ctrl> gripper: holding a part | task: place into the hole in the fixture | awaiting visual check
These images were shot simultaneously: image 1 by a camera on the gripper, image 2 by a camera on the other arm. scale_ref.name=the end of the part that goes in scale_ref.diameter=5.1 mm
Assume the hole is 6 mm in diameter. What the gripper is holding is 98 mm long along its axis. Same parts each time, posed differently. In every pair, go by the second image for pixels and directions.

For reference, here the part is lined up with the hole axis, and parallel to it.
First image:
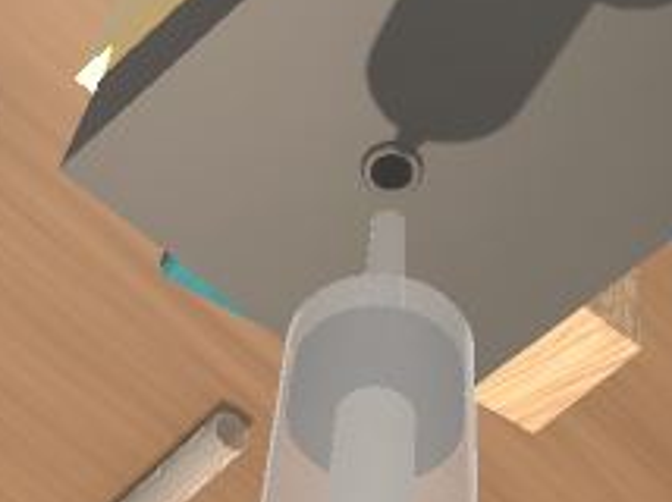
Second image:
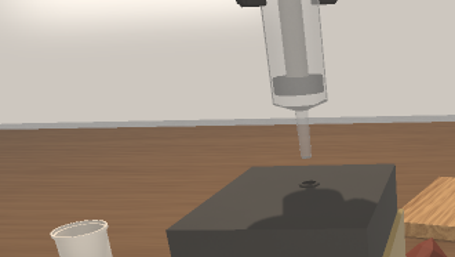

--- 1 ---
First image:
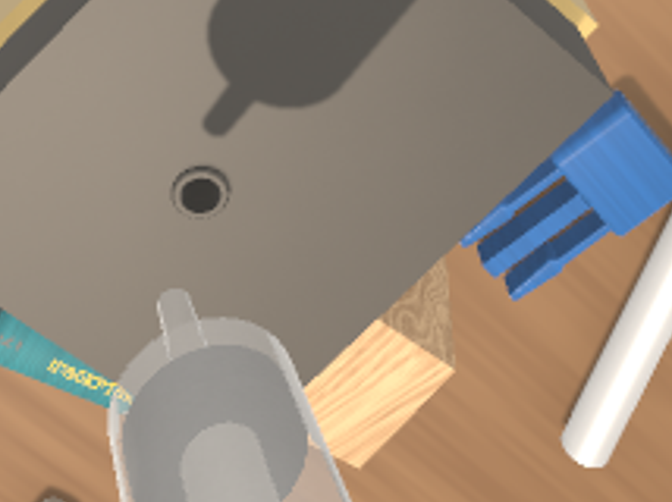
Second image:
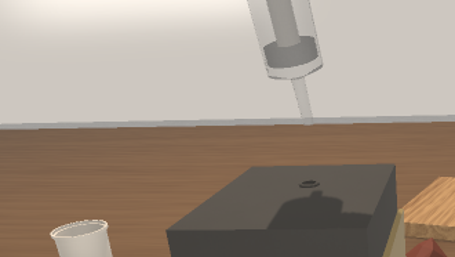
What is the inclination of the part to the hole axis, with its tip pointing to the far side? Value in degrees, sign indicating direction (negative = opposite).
10.9

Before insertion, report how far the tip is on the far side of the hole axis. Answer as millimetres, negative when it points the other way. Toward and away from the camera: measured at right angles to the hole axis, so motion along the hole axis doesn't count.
1.5

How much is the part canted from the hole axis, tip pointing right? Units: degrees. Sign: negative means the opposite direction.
7.6

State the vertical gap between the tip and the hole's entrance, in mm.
23.5

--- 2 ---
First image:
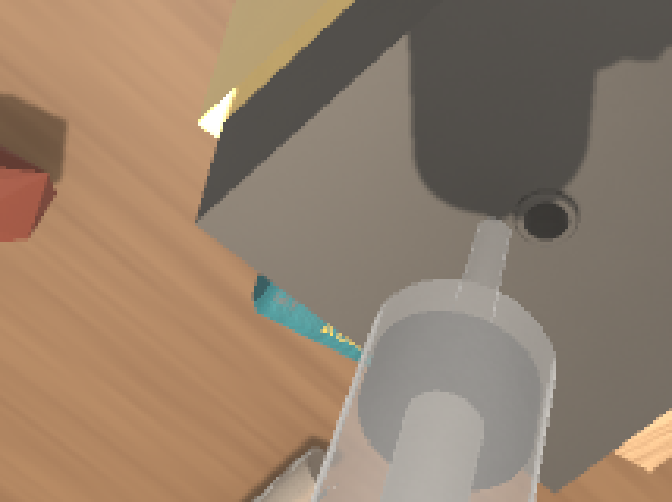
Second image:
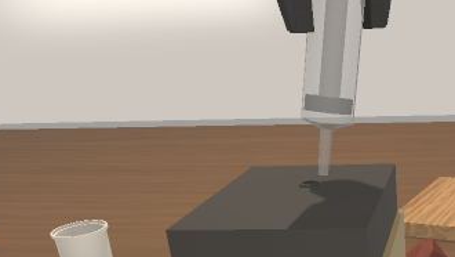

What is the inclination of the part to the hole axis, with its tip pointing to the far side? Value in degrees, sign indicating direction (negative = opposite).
-5.4

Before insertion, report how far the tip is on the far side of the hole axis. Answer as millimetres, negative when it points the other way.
3.3

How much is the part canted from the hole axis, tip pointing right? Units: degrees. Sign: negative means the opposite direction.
-10.2

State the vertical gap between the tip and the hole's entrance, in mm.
1.9

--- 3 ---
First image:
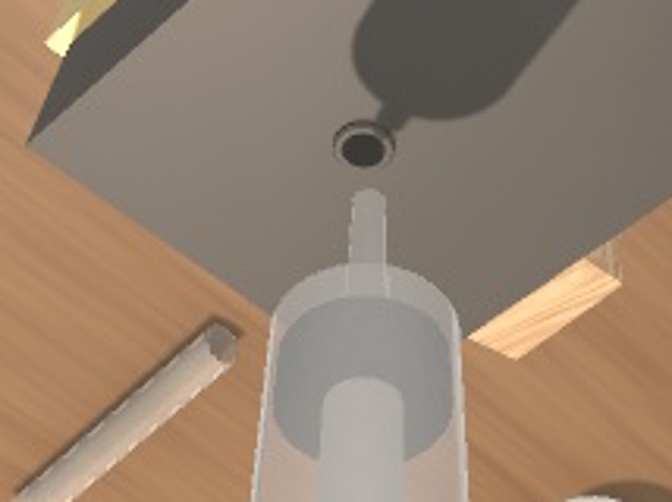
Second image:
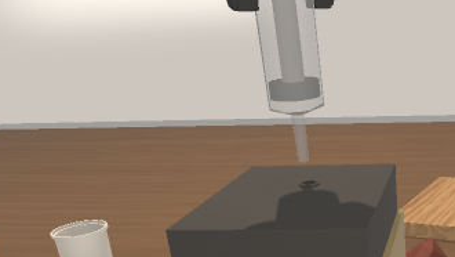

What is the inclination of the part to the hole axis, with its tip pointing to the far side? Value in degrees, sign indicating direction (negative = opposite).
3.0

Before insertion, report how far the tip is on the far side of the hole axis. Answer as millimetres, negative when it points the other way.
-0.5

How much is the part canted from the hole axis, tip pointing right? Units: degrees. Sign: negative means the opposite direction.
0.8

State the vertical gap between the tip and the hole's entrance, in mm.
9.2

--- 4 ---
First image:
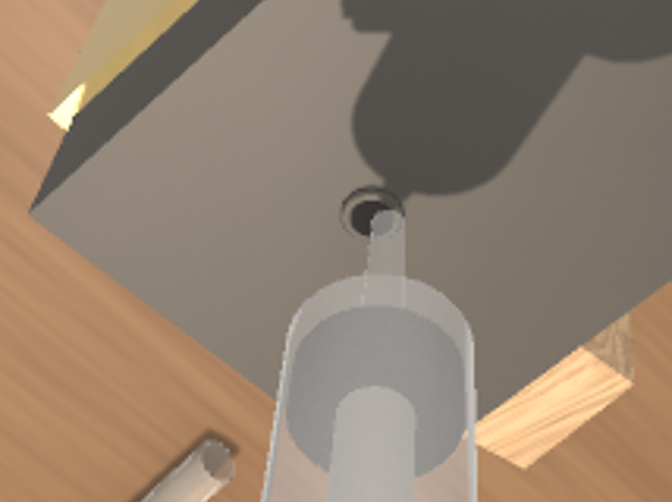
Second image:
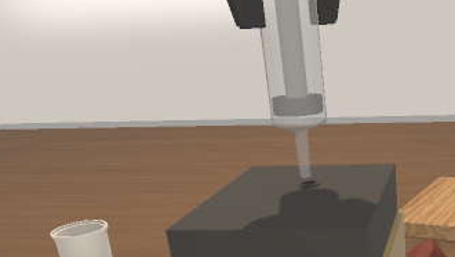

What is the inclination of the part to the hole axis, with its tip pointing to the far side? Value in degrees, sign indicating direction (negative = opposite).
0.0

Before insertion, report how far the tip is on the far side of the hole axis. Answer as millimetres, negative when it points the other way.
-2.9

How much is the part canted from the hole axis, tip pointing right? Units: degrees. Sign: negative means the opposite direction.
0.0

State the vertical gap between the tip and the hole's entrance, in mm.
3.3
